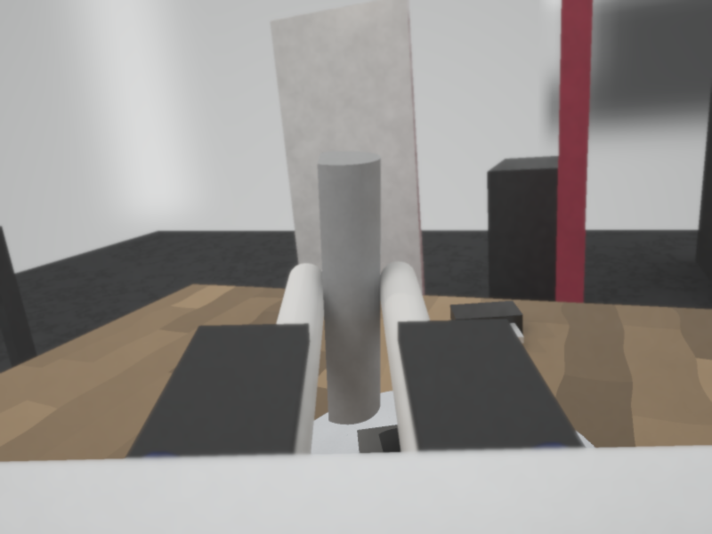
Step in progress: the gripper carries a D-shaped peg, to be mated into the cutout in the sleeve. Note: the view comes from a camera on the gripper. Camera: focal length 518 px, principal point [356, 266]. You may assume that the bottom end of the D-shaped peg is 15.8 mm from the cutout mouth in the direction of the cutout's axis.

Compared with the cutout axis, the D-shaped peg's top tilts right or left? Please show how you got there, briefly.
Bottom at [348, 403]
50 mm back along its center line: [342, 207]
If it were straight, that would be at [327, 202]
The difference has a component of 15.4 px right
At about 4.61 px/mm, that's 15.4 / 4.61 = 3.3 mm
Its top leans asin(3.3 / 50) = 4° that way, so its bottom points left
Answer: Right
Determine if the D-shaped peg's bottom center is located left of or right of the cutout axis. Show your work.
Bottom at [348, 403], cutout at [401, 446]
Gap along the axis ≈ 15.8 mm
Pushed straight in, it lands at [353, 458]
Its miss has a component of 49.1 px left
Scale that way ≈ 3.87 px/mm
Offset = 49.1 / 3.87 = 12.7 mm
Answer: Left
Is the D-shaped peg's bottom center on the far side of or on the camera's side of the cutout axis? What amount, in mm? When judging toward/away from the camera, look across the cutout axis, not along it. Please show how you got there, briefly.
Bottom at [348, 403], cutout at [401, 446]
Gap along the axis ≈ 15.8 mm
Pushed straight in, it lands at [353, 458]
Its miss has a component of 8.1 px towards the camera
Scale that way ≈ 2.36 px/mm
Offset = 8.1 / 2.36 = 3.4 mm
Answer: 3.4 mm to the camera's side
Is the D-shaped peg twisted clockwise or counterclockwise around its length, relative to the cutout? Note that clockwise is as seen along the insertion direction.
Clockwise
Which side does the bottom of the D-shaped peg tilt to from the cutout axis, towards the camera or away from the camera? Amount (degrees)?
7 degrees away
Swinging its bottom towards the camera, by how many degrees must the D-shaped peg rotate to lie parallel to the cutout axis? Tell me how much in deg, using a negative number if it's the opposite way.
7
